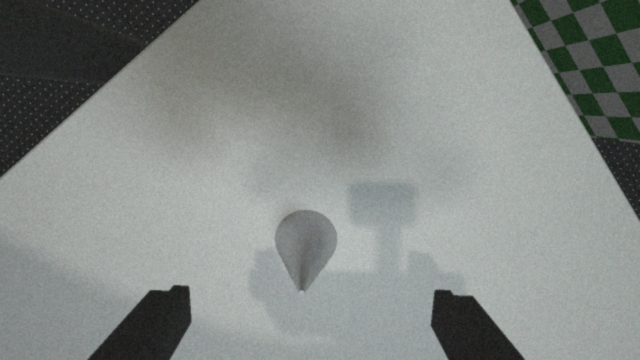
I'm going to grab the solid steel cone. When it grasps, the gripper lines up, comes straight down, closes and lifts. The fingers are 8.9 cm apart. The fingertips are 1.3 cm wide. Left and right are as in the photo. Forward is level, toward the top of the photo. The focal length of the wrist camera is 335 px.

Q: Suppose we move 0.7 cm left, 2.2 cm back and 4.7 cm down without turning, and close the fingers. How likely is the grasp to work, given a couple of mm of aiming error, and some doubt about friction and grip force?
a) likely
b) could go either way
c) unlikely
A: b

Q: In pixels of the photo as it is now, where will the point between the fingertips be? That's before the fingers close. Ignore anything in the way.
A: [300, 291]
